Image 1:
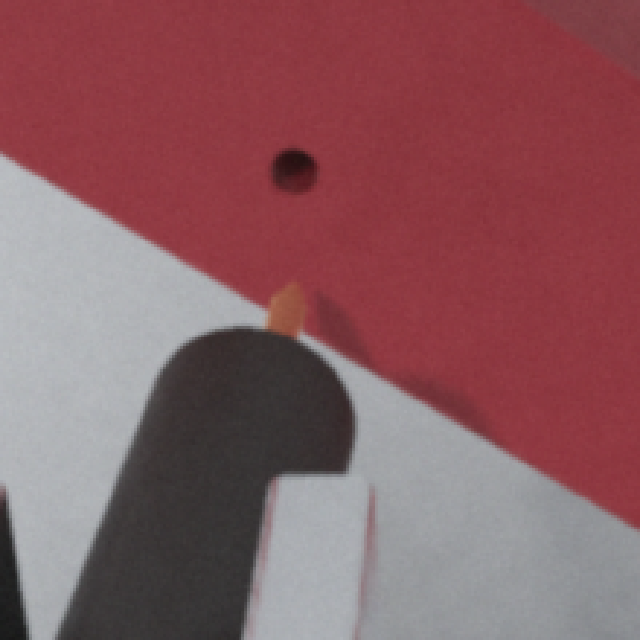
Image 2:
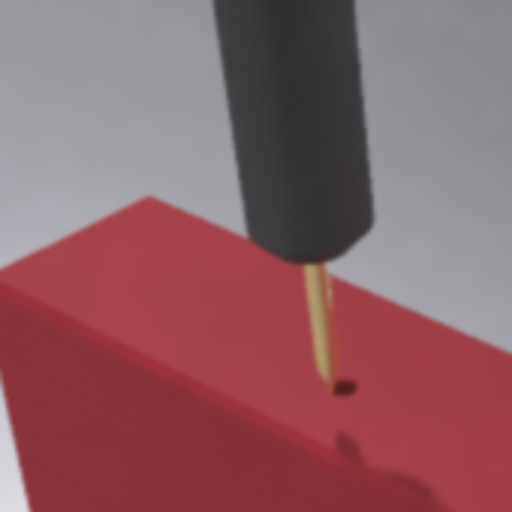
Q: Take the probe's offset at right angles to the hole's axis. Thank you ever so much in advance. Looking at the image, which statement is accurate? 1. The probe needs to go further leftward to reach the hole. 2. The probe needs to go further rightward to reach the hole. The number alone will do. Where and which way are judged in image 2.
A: 2
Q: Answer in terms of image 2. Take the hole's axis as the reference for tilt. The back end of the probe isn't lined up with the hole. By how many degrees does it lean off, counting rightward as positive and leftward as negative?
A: -3°
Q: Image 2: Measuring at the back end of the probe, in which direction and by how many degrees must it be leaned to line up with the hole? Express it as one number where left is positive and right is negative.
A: -3°
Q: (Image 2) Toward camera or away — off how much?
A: 5 mm toward the camera.
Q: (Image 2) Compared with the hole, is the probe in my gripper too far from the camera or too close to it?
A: It's too close to the camera.
